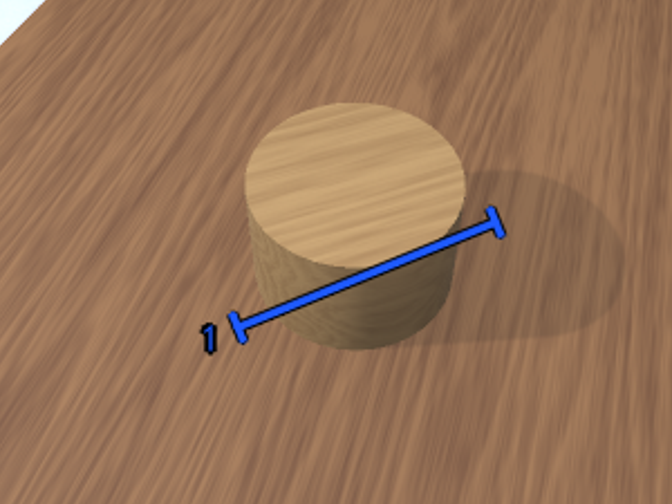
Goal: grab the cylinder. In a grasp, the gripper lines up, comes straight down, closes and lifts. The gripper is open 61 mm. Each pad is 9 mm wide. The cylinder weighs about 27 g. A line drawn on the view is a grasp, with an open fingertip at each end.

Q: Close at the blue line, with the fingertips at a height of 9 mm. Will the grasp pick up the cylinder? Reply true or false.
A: true
